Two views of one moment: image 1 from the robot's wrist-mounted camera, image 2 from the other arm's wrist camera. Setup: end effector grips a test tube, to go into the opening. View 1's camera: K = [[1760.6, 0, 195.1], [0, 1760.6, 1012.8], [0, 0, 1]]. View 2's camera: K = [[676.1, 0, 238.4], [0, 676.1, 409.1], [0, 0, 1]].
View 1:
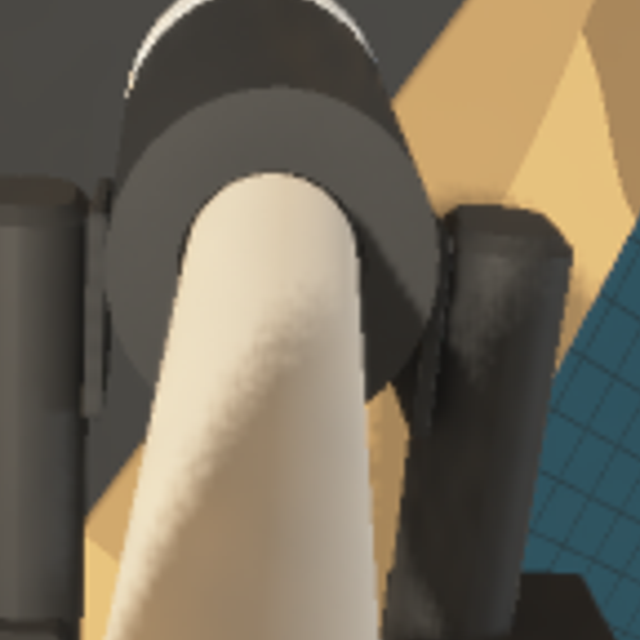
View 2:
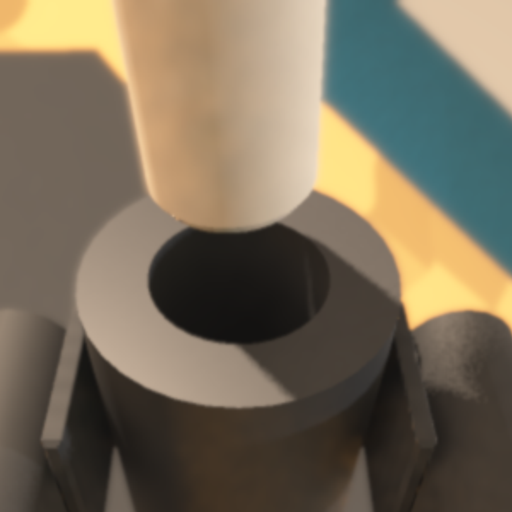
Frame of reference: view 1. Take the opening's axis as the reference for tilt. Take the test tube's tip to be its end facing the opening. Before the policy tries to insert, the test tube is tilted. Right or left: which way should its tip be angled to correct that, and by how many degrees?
Left, 3 degrees
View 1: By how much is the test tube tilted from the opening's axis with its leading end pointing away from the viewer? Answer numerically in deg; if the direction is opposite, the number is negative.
0
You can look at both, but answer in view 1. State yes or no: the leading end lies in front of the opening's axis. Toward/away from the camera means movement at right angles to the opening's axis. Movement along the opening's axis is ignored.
yes
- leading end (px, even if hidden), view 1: (271, 262)
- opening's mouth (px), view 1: (271, 272)
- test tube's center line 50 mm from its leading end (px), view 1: (252, 510)
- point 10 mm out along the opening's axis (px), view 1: (275, 309)
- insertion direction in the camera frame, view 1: [0.00, -0.62, 0.78]
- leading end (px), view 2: (232, 181)
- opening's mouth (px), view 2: (238, 275)
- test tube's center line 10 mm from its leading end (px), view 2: (223, 57)
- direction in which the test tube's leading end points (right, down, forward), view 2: [0.05, 0.57, 0.82]
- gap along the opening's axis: 7.5 mm
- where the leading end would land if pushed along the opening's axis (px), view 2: (233, 252)
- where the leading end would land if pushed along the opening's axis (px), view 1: (268, 236)
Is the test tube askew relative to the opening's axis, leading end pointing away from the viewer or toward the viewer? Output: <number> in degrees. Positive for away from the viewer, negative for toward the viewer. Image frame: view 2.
0
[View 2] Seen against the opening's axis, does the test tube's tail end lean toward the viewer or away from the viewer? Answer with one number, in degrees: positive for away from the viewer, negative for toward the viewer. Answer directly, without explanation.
0
